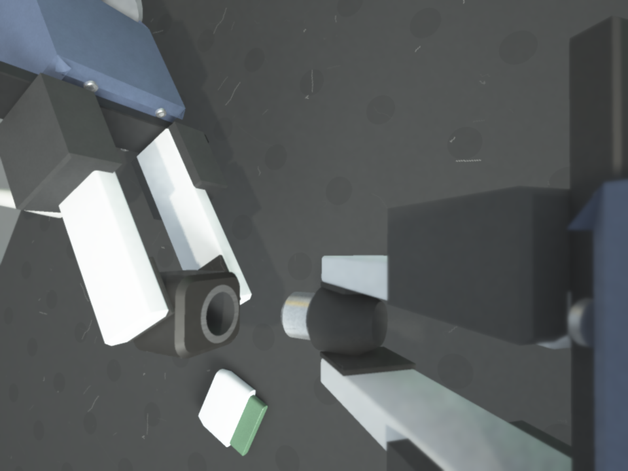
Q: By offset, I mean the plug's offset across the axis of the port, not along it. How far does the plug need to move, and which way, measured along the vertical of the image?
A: 2.5 mm toward the bottom
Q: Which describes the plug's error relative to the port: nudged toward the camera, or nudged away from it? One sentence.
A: It's nudged away from the camera.
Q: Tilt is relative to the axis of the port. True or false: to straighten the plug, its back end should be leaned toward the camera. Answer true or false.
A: false
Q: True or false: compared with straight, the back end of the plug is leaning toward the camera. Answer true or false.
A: true
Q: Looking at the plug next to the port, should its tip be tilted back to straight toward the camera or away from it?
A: Its tip should be tilted back toward the camera.
